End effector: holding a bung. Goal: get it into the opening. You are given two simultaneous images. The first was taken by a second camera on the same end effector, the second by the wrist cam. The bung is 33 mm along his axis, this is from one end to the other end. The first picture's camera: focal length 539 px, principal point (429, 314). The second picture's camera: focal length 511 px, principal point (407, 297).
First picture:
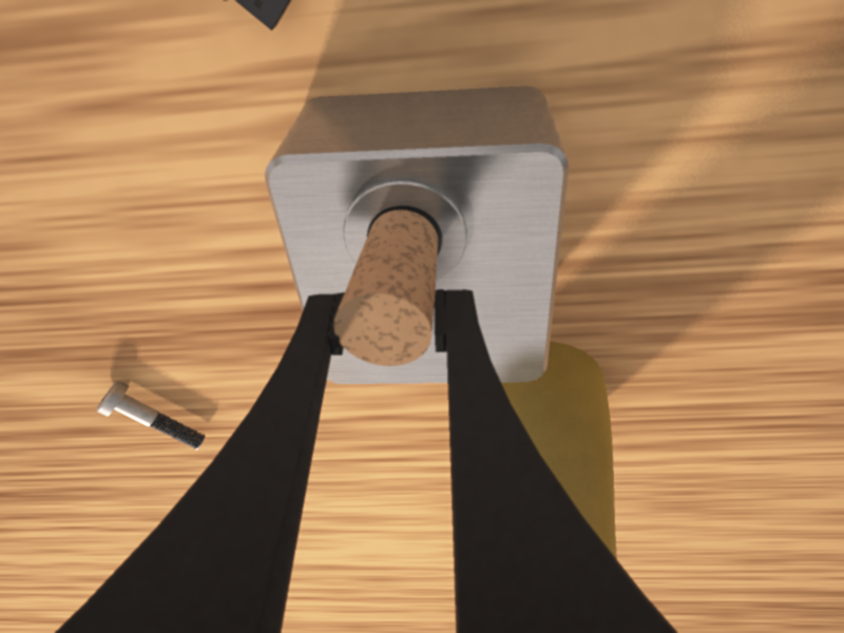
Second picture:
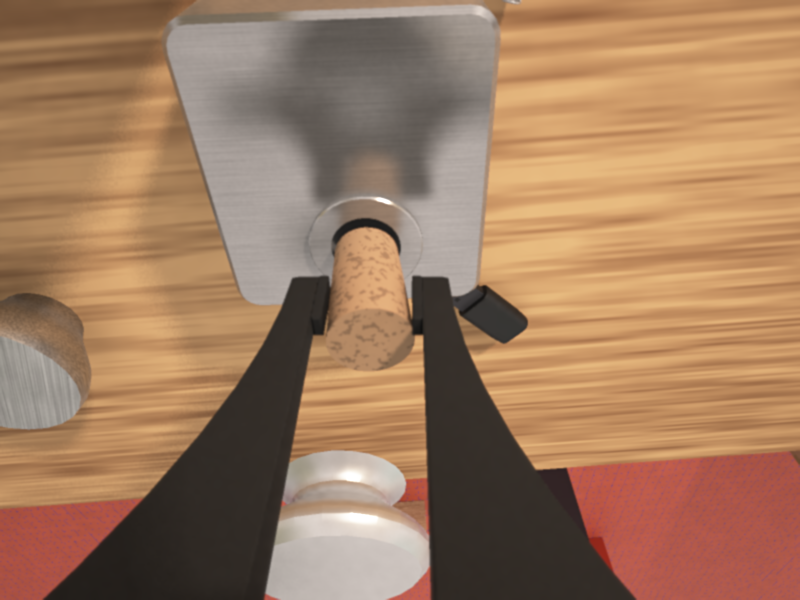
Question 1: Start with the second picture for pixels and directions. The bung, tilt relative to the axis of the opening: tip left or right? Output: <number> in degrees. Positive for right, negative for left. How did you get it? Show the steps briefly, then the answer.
Tip at (366, 254)
30 mm back along its center line: (370, 331)
If it were straight, that would be at (364, 331)
The difference has a component of 5.9 px right
At about 4.44 px/mm, that's 5.9 / 4.44 = 1.3 mm
Its tail end leans asin(1.3 / 30) = 2° that way, so its tip points left
Answer: -2
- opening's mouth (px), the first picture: (404, 239)
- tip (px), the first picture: (403, 240)
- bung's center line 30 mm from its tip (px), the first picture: (385, 321)
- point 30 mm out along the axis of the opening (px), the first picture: (393, 318)
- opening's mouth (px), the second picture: (366, 248)
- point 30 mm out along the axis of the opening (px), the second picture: (363, 323)
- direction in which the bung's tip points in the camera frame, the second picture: [-0.09, -0.65, 0.76]
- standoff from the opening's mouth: 1.8 mm
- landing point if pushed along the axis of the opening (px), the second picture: (366, 250)
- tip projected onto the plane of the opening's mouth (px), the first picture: (404, 236)
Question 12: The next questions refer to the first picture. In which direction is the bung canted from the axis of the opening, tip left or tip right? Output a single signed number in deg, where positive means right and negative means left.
2
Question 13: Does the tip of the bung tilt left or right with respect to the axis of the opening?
right
